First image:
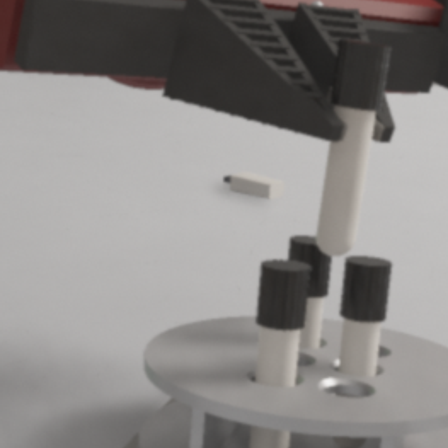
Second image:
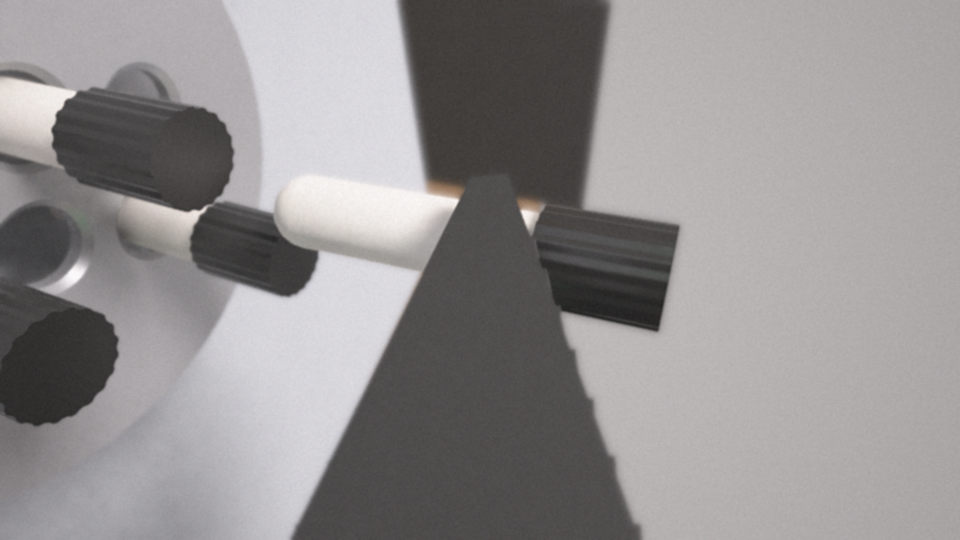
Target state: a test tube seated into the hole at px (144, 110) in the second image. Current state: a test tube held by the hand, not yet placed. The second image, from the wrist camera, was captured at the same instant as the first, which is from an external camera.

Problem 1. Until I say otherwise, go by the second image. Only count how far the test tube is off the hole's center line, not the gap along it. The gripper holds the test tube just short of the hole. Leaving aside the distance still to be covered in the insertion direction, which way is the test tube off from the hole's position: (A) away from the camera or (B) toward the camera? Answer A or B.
B

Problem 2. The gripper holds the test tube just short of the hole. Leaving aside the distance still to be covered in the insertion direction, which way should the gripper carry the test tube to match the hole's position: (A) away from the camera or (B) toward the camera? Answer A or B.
A

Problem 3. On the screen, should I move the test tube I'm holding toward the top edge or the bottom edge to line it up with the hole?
top

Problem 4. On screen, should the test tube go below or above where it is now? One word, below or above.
above

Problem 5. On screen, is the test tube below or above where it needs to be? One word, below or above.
below

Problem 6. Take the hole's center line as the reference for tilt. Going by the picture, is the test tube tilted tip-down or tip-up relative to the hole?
tip-down

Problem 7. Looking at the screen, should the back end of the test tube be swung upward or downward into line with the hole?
downward
